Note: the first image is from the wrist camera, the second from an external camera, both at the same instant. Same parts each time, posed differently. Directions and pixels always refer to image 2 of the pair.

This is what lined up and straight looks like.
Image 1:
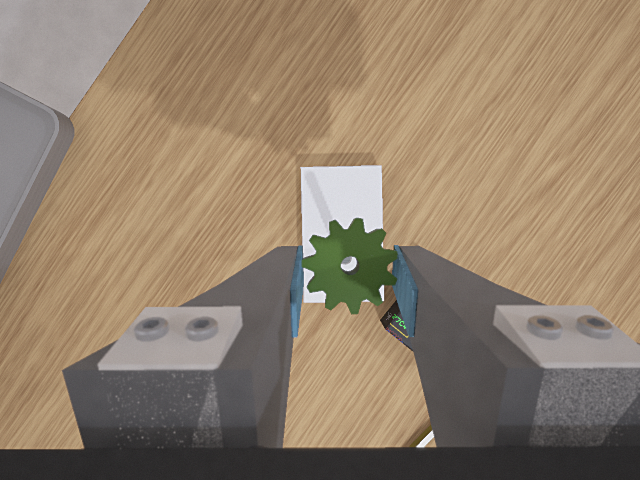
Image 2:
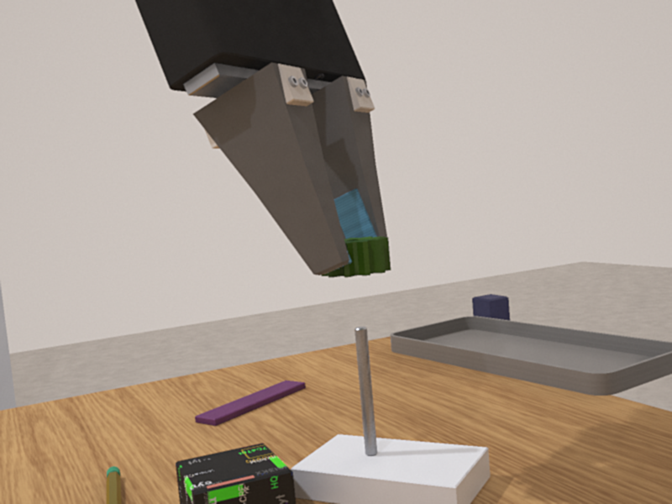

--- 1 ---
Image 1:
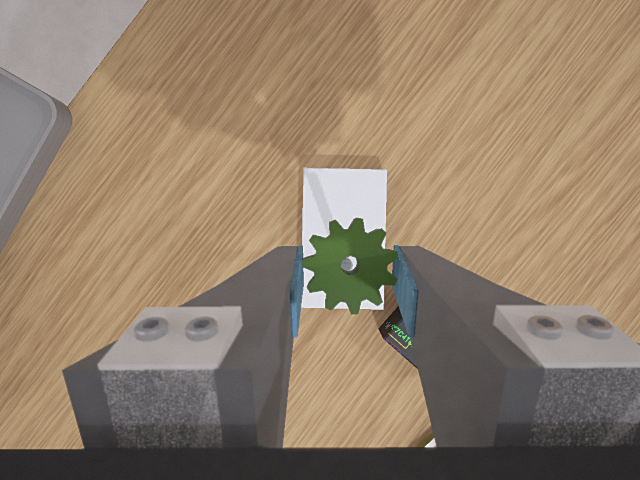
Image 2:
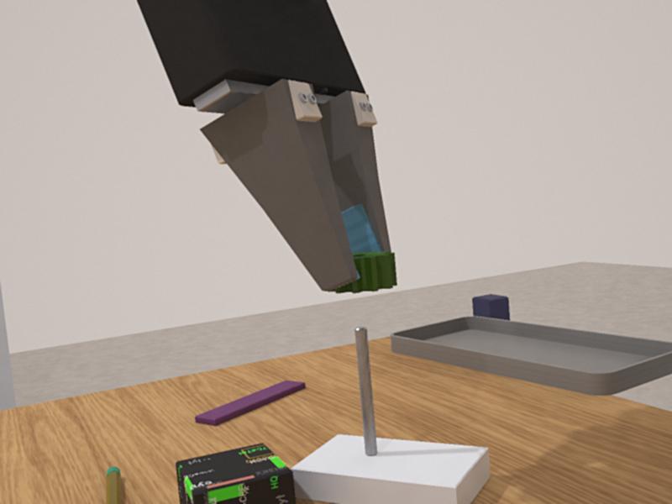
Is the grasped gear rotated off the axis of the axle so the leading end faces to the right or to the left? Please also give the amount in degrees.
0 deg
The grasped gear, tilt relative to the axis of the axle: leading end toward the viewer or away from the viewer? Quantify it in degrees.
0 deg
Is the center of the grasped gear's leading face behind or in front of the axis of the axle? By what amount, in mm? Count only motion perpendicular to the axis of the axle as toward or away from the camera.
1.2 mm in front
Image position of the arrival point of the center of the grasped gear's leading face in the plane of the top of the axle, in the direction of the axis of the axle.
(365, 327)

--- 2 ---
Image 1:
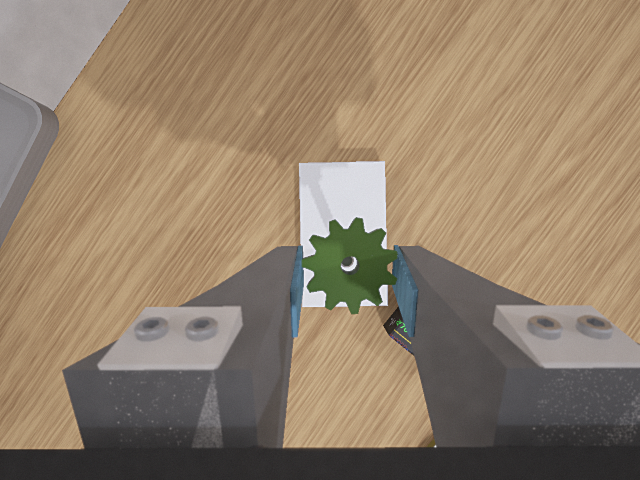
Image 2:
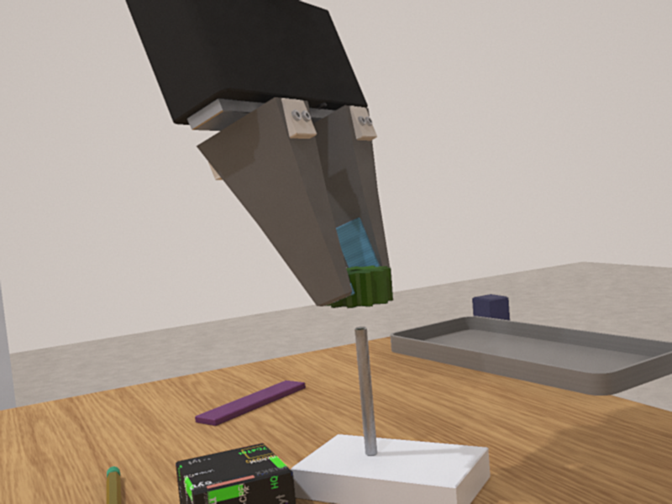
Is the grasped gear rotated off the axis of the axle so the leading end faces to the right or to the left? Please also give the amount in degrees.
1 deg left
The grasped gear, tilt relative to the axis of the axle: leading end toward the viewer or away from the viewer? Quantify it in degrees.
0 deg
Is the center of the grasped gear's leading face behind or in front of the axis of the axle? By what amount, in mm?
0.1 mm in front
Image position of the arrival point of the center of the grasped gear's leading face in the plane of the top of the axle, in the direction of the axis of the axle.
(360, 327)

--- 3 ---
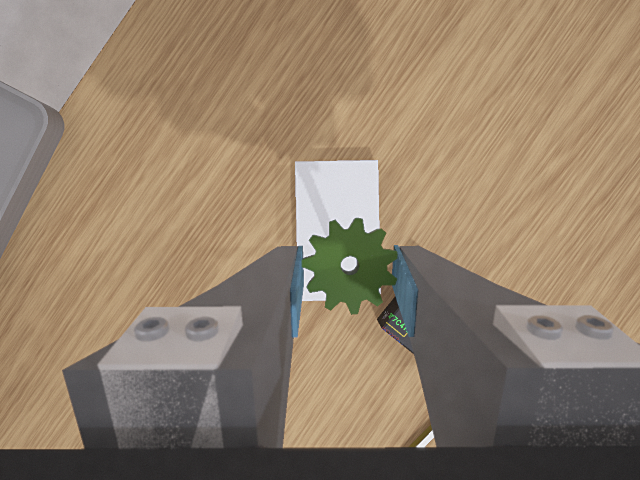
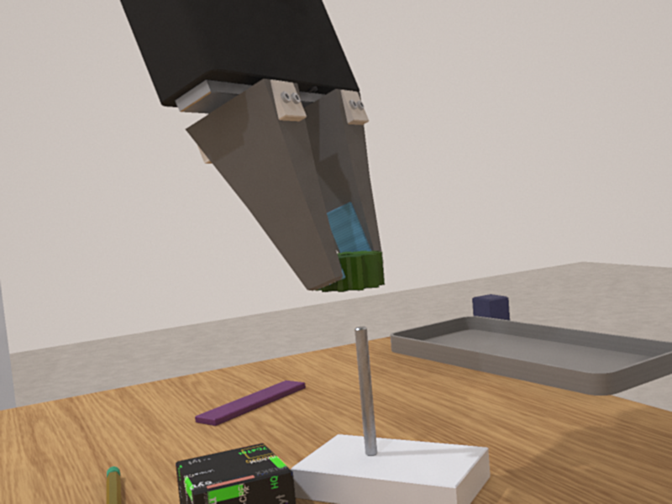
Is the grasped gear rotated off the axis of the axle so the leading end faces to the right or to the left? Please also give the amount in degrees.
0 deg
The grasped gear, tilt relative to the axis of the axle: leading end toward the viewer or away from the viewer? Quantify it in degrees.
0 deg
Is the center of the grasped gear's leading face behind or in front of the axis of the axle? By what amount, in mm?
2.1 mm in front
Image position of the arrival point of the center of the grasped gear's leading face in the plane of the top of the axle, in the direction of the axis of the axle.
(353, 328)
